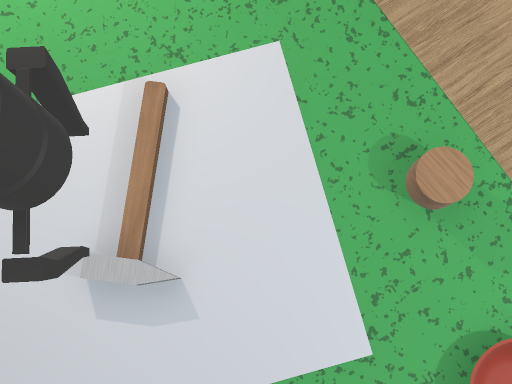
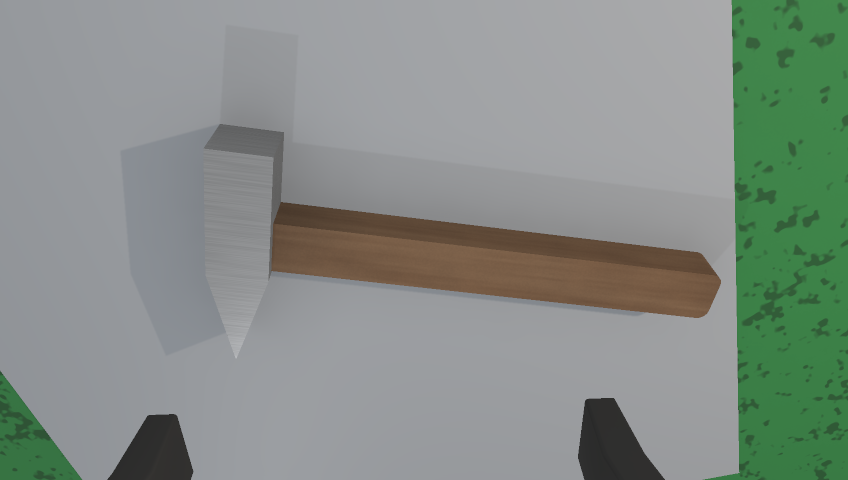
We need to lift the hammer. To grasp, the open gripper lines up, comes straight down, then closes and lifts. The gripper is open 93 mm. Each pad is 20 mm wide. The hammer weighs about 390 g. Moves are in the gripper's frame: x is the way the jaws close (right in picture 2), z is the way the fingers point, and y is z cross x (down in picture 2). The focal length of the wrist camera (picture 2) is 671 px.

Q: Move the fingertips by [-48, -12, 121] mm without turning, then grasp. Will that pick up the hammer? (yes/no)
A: yes
